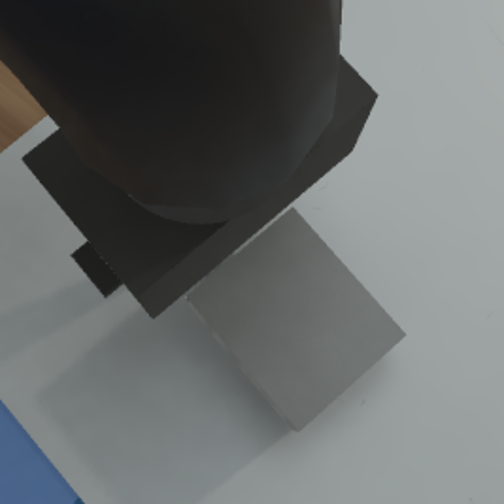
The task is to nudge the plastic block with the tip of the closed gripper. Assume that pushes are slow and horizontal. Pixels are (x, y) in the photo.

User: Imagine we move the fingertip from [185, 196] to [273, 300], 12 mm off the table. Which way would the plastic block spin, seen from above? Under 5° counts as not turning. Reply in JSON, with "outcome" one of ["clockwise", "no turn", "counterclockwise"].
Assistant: {"outcome": "no turn"}
